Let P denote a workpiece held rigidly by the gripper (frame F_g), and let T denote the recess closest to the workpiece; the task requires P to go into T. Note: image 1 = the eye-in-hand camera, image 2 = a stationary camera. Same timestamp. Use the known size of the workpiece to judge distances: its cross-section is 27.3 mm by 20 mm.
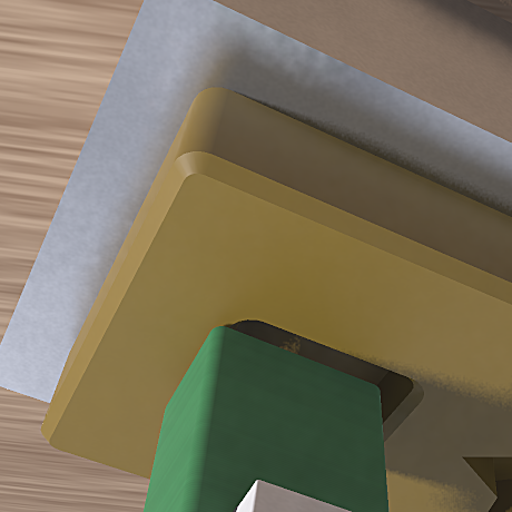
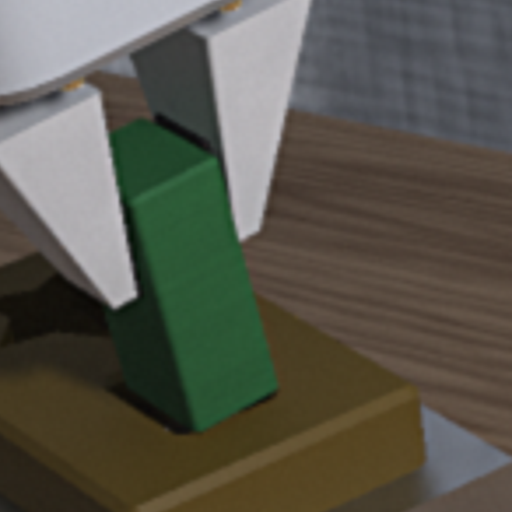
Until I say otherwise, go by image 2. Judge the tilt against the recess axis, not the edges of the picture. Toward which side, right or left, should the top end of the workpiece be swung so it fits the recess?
right
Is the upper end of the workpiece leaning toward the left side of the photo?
Yes
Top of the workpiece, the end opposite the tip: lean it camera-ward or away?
Away
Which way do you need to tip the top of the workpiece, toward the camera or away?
away
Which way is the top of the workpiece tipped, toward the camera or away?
toward
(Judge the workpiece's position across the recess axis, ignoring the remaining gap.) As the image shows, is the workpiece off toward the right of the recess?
Yes
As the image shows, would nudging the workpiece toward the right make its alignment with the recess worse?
Yes
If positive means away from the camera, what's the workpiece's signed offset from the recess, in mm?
-3.9 mm
